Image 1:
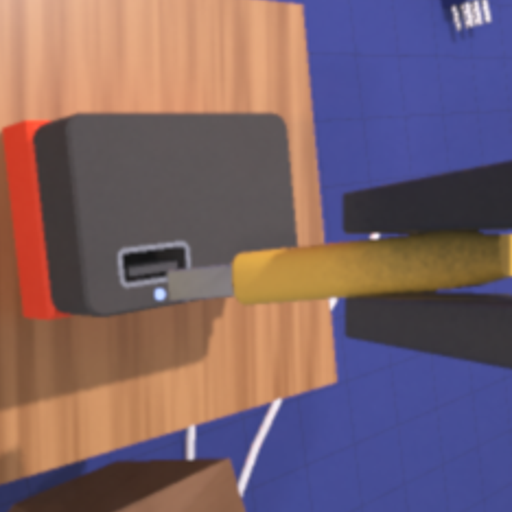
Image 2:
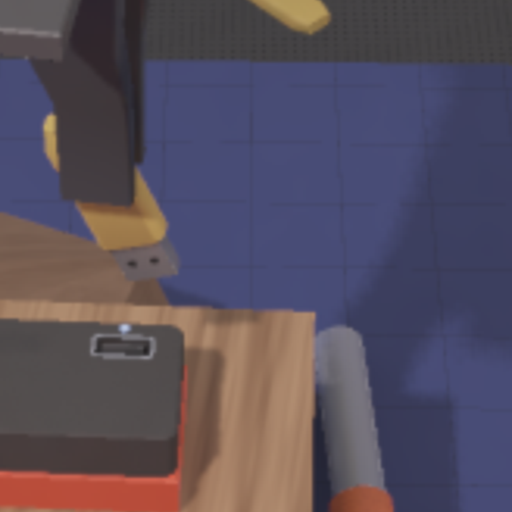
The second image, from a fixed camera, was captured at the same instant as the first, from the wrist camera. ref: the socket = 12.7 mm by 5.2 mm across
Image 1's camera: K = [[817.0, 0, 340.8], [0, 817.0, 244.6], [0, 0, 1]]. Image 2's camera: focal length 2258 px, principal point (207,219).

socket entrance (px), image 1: (155,263)
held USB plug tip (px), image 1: (192,285)
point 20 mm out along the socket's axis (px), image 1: (221,263)
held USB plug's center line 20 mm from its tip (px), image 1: (308,274)
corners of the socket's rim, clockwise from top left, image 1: (121,253), (184,245), (187,273), (124,283)
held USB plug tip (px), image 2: (154,271)
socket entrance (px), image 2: (122,346)
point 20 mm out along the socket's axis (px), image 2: (121,284)
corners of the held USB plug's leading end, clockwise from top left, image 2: (130,267), (180,259), (178,275), (127,282)
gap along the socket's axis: 22 mm
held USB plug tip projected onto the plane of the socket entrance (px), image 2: (155,340)
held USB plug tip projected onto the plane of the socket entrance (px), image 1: (120,282)
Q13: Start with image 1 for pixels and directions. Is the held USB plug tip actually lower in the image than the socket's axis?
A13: yes
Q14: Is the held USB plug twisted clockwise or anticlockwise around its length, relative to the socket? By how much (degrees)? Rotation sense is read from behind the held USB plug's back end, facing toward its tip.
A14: 5.5° clockwise
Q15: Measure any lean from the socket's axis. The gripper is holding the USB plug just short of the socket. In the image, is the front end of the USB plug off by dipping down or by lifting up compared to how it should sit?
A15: down
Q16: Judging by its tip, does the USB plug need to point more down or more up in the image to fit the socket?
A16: up
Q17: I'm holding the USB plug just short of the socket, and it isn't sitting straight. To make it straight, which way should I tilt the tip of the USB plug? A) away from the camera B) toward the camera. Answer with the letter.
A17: A
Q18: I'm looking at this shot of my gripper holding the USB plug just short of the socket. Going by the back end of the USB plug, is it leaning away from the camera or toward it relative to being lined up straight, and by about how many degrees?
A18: Away from the camera, 20.0°
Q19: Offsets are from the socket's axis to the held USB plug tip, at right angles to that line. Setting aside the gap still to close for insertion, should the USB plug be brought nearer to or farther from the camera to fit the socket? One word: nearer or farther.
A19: farther
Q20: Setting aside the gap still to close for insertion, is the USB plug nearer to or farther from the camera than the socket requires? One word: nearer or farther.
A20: nearer
